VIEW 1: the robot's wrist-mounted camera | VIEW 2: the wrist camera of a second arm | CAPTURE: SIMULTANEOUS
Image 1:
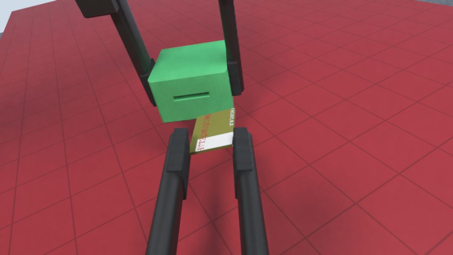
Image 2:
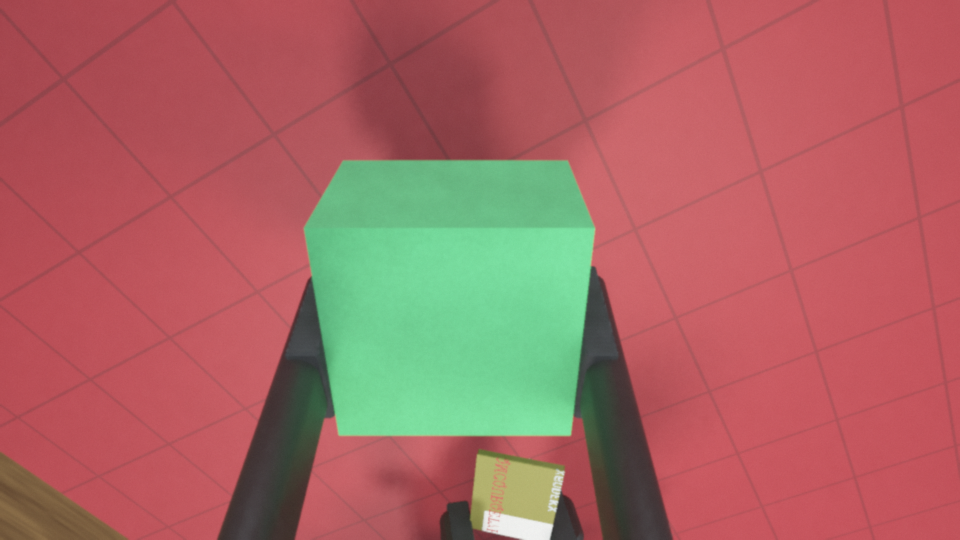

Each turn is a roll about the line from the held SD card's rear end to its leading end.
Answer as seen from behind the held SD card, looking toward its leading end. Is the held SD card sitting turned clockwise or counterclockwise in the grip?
counterclockwise
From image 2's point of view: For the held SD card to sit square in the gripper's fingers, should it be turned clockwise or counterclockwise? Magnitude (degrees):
19 deg counterclockwise
